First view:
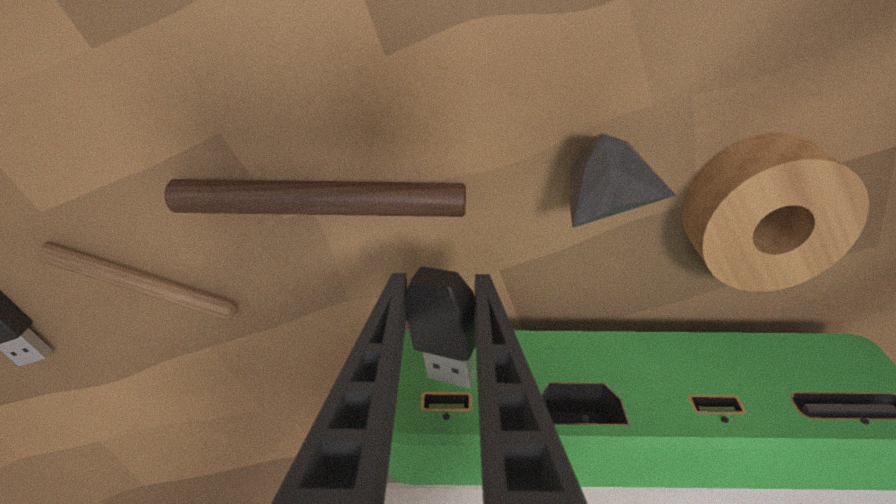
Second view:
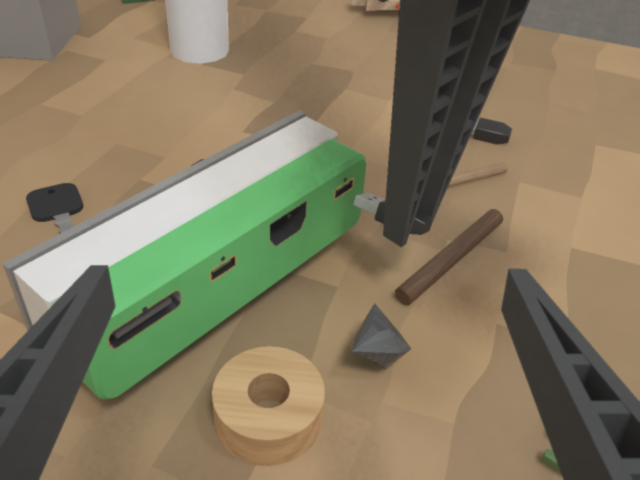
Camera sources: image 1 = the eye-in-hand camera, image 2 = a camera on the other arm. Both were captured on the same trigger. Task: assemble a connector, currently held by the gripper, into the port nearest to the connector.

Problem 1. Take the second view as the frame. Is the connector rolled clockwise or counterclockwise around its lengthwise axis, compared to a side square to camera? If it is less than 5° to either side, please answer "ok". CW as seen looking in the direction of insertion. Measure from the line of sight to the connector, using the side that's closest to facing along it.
counterclockwise

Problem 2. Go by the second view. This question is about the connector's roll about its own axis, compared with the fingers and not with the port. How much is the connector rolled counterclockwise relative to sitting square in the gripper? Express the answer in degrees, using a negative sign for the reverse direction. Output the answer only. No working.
-23

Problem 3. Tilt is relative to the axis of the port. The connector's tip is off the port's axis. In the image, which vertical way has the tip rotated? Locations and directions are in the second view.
Down

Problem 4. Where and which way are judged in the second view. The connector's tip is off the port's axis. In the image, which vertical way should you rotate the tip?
Up

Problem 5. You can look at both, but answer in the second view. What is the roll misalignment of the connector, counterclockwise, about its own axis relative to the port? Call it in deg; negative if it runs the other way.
-23

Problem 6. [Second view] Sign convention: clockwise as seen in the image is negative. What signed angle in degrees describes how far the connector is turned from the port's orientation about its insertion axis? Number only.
-23

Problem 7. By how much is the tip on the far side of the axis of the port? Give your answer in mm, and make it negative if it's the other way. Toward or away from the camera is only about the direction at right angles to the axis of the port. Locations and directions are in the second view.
-1.6

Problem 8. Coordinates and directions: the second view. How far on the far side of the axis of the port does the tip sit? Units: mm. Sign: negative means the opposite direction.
-1.6

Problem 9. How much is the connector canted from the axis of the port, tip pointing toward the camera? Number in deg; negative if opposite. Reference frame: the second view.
+5

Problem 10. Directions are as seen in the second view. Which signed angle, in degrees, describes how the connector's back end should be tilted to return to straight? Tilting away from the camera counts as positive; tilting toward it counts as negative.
-5°

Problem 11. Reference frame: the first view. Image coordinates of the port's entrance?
(446, 401)

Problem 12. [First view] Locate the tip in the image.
(451, 377)

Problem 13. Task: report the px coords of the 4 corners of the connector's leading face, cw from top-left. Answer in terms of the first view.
(434, 366), (476, 376), (469, 389), (427, 378)

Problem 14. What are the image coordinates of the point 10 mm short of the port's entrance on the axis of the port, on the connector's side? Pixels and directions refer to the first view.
(446, 376)

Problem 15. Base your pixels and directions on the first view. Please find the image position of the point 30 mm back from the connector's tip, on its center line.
(436, 288)

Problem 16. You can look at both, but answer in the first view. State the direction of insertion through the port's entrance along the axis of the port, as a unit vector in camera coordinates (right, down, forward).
[0.00, 0.82, 0.57]

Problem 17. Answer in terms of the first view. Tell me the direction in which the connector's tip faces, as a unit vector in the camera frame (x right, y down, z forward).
[0.12, 0.81, 0.57]

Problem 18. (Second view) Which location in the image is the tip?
(360, 198)

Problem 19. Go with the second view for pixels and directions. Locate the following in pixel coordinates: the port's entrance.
(343, 188)

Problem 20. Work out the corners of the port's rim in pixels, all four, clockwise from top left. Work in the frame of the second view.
(335, 190), (352, 178), (352, 187), (334, 198)

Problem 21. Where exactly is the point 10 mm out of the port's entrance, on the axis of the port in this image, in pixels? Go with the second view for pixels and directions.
(361, 198)

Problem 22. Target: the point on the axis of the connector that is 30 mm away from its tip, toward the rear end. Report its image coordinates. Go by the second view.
(419, 224)

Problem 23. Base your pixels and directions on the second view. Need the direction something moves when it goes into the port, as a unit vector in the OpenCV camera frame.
[-0.75, -0.46, 0.48]

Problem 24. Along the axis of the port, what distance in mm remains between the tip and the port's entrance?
10.6 mm

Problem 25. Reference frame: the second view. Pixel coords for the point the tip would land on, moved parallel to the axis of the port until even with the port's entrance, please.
(342, 188)

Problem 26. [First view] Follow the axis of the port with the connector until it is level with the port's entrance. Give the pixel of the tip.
(451, 404)

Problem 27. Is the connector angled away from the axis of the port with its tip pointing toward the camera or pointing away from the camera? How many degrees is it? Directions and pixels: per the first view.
away, 1°
